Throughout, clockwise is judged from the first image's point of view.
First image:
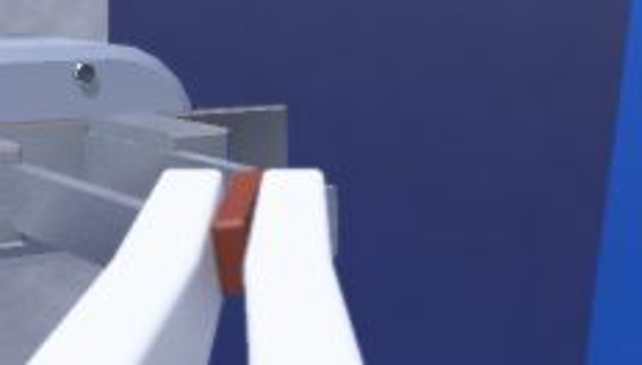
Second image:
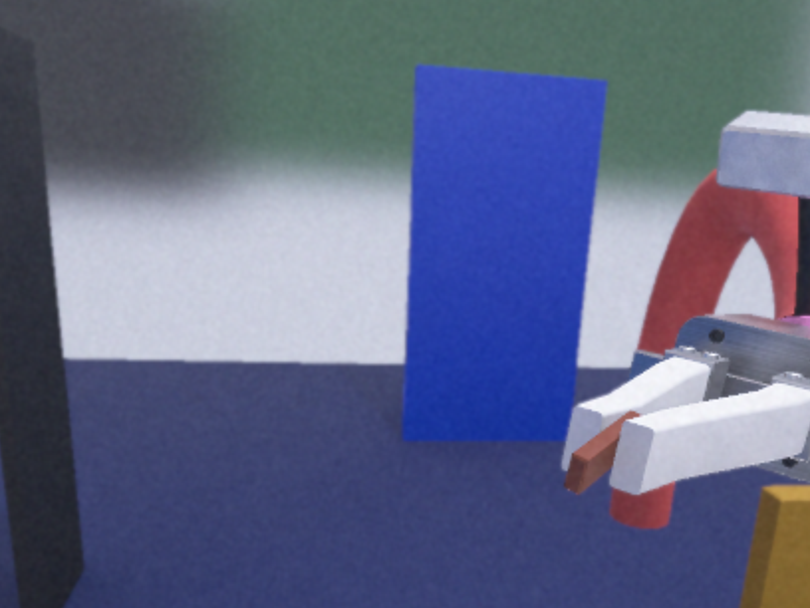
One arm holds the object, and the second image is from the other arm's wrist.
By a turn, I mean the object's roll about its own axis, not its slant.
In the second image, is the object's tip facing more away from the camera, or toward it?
Toward
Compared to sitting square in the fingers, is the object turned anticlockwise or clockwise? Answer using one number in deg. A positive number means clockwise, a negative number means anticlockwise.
-7
